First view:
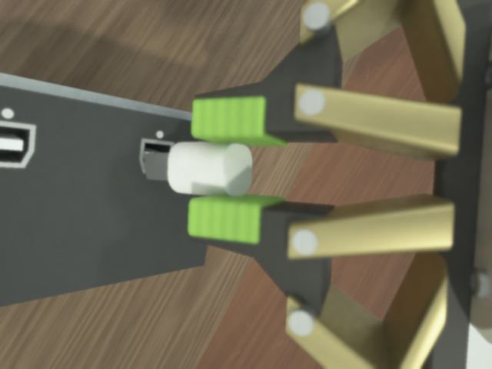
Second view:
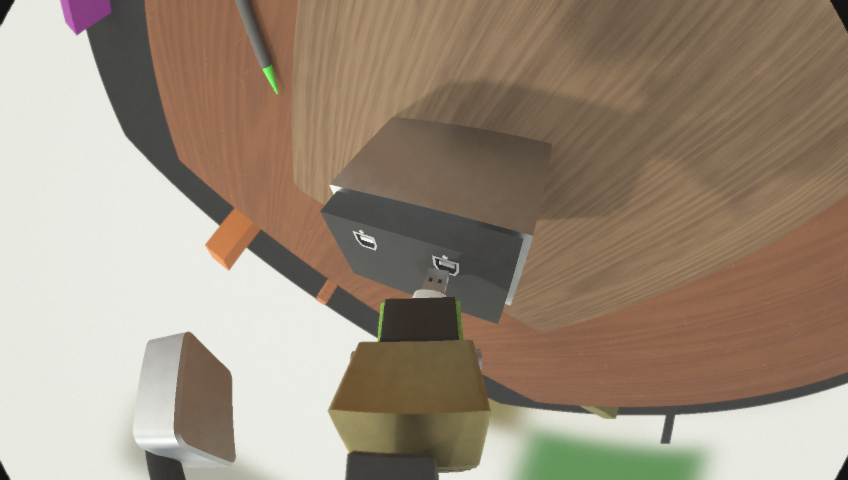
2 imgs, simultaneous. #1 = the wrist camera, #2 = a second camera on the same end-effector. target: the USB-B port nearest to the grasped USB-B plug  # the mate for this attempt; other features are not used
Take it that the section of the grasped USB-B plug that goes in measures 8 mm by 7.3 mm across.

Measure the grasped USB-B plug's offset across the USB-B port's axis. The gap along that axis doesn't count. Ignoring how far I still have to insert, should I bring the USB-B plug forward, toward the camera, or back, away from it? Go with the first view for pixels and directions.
I should bring it back.
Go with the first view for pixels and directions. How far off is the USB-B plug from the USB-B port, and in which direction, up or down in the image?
3 mm down
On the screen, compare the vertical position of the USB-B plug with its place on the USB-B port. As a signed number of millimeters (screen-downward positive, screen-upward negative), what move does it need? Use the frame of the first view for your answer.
-3 mm
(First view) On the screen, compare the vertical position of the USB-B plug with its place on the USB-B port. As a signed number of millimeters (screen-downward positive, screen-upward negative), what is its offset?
+3 mm
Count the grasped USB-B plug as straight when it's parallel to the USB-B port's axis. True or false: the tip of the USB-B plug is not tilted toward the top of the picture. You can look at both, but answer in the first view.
True
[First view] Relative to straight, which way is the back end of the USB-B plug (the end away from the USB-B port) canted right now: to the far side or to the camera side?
Far side
